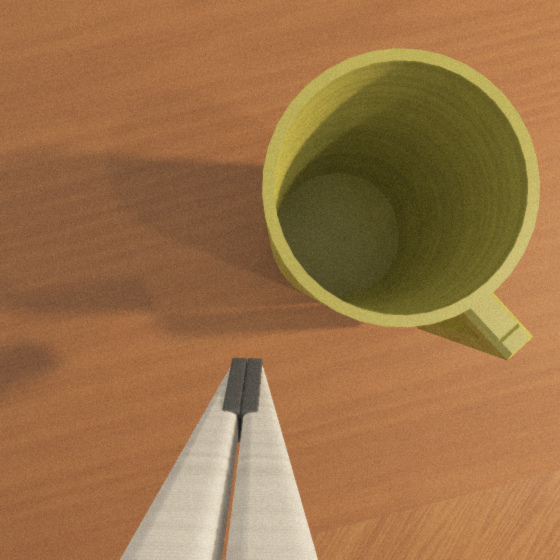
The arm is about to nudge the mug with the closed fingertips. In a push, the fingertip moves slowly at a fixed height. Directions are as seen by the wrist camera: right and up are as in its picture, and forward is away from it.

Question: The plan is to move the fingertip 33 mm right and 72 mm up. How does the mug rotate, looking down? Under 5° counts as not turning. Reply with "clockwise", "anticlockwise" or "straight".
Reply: clockwise
